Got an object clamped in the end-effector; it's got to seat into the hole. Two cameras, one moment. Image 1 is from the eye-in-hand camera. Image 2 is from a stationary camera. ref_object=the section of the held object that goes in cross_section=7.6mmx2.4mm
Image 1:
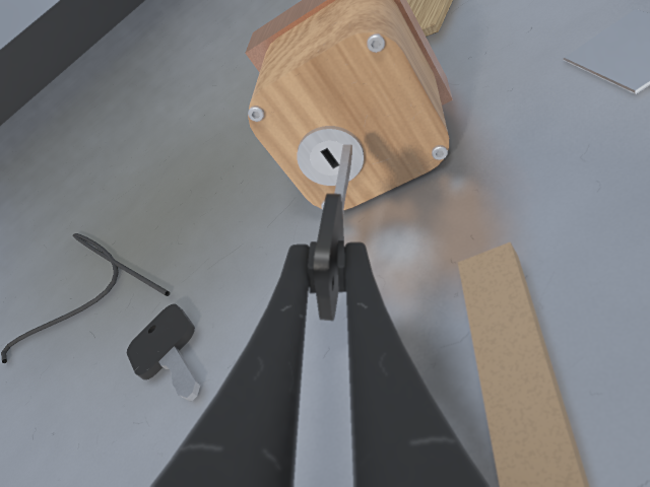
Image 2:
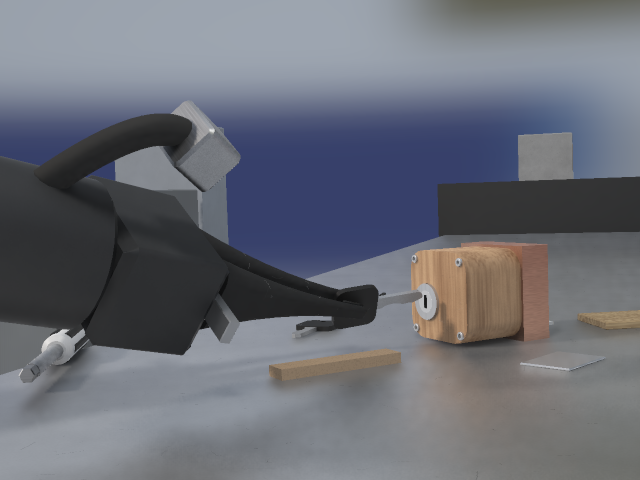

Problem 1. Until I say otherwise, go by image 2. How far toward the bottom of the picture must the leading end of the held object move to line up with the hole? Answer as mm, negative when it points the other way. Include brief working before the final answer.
Tip at (421, 294), hole at (425, 301)
Gap along the axis ≈ 10.8 mm
Pushed straight in, it lands at (436, 293)
Its miss has a component of 7.0 px toward the top of the picture
Scale that way ≈ 1.65 px/mm
Offset = 7.0 / 1.65 = 4.2 mm
Answer: 4.2

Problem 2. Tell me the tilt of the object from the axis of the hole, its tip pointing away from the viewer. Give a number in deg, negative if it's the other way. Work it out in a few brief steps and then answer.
If it were straight, the object would be seen about 55° from end-on
It's seen about 65° from end-on
Its back end leans 65 - 55 = 10° away from the viewer, so its tip points toward the viewer
Answer: -10

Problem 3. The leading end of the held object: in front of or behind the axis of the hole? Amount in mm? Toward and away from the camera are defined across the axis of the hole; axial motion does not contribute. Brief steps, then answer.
Image 2: tip at (421, 294), hole at (425, 301)
Image 1: tip at (348, 147), hole at (330, 158)
Let g be the gap along the axis, d the offset away from image 2's camera, and s the offset downward in image 2
s ≈ -4.3 mm
In image 2 it looks 1.9 mm out along the axis: 0.81 g + 0.58 d = 1.9
In image 1 it looks 5.4 mm across the axis (right is positive): -0.71 d + 0.7 s = 5.4
Solving: g = 10.8 mm, d = -11.8 mm
Answer: 11.8 mm in front

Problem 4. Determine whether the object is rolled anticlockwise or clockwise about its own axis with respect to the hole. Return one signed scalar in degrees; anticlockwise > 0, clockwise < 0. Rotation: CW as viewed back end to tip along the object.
-30
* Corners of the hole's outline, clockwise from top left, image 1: (320, 151), (327, 147), (340, 165), (333, 169)
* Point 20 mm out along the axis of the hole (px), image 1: (327, 193)
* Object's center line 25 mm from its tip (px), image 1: (338, 206)
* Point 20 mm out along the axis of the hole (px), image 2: (398, 304)
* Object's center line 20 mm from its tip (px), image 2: (391, 300)
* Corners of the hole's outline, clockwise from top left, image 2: (423, 294), (426, 295), (427, 308), (424, 308)
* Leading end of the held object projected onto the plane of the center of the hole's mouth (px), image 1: (349, 129)

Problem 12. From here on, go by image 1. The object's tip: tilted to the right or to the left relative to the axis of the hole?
Right

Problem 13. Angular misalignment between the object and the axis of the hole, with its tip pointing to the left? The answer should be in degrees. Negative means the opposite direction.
-5
